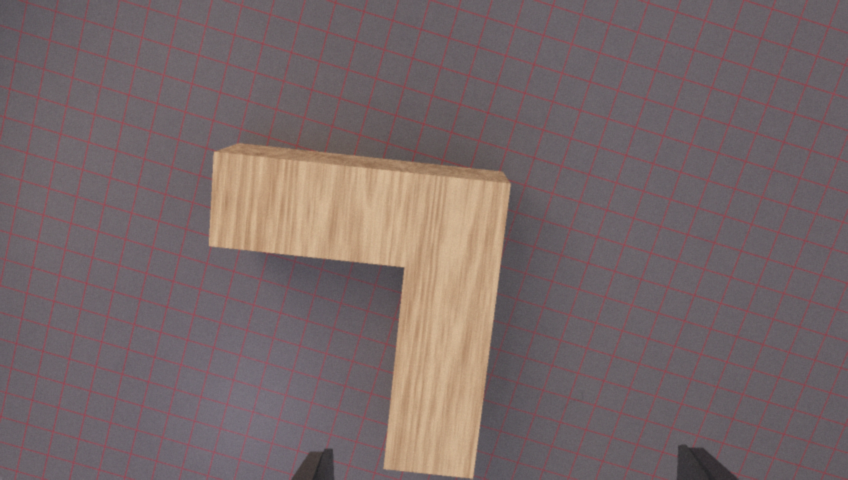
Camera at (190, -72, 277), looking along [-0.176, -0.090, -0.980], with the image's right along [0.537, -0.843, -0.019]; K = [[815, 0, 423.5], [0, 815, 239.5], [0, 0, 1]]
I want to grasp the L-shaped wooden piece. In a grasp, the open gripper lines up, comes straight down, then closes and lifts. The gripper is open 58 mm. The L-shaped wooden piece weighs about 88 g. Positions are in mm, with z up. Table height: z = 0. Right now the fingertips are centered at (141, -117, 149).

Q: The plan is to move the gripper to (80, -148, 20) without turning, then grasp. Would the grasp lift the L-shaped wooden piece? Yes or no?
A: No
